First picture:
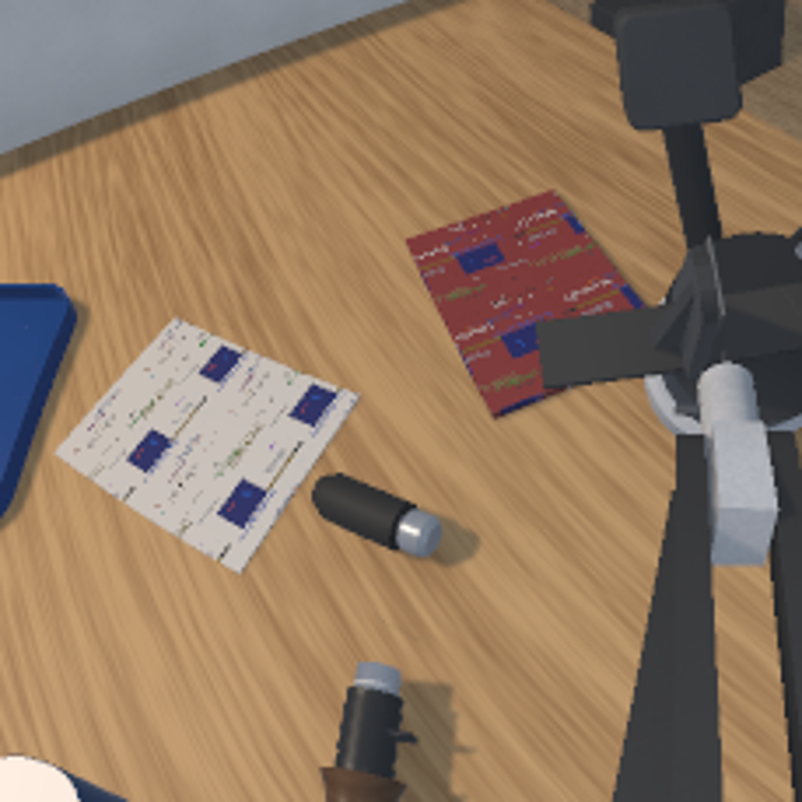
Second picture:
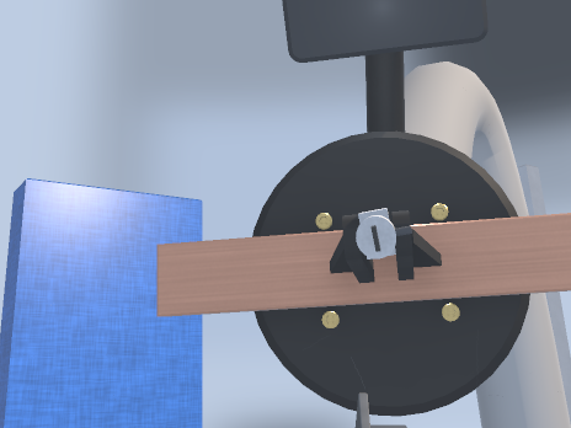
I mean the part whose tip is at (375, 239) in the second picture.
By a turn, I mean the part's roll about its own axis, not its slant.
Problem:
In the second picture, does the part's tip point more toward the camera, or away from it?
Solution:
toward

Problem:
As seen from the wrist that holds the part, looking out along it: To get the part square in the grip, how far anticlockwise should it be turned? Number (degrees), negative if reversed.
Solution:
6
